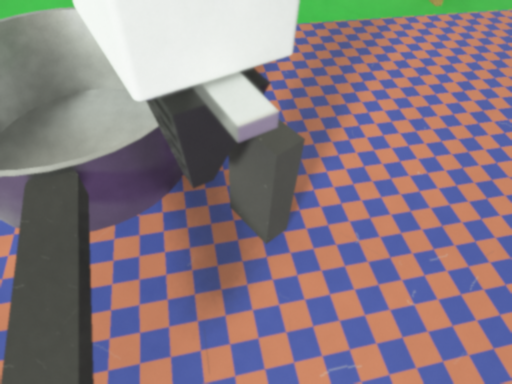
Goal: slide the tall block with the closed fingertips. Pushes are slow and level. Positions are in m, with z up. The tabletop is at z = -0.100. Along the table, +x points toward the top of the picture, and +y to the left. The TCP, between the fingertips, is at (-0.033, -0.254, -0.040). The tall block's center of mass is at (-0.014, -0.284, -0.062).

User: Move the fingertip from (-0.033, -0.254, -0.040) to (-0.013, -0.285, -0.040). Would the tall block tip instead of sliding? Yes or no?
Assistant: Yes
